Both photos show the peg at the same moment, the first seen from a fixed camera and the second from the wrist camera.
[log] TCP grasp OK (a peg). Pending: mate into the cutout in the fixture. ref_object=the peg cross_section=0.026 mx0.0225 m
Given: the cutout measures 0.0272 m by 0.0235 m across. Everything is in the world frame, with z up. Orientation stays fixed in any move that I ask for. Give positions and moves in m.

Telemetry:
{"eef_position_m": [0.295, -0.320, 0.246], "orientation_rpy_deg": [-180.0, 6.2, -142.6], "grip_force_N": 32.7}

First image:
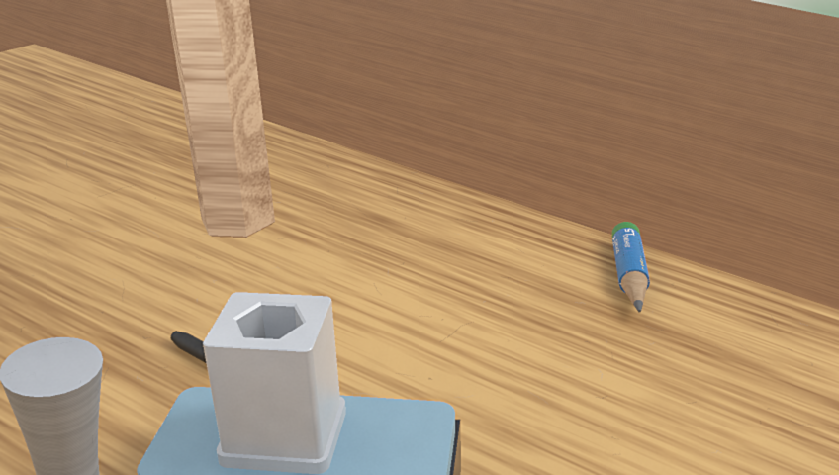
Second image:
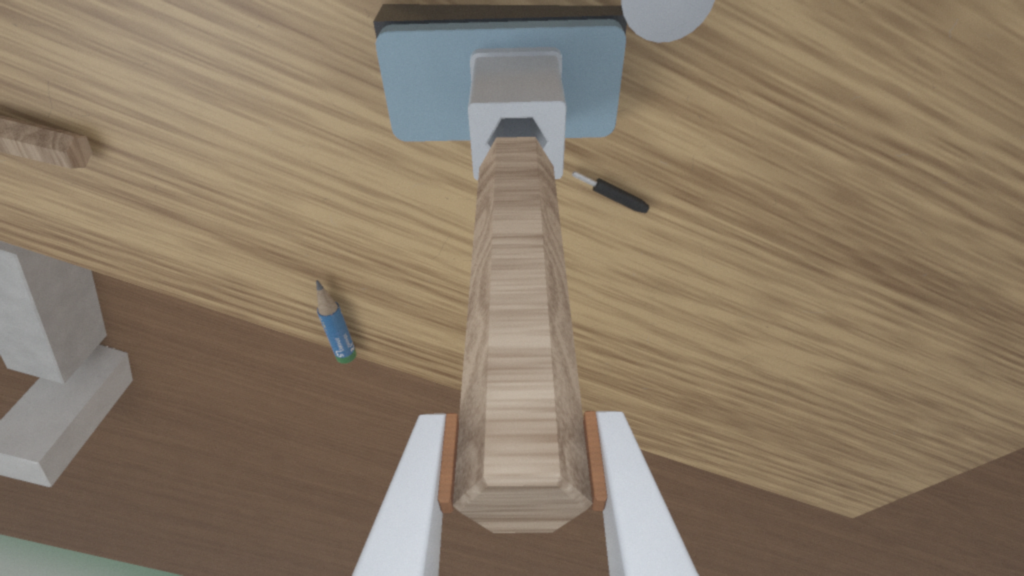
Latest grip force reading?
32.7 N
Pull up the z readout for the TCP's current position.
0.246 m
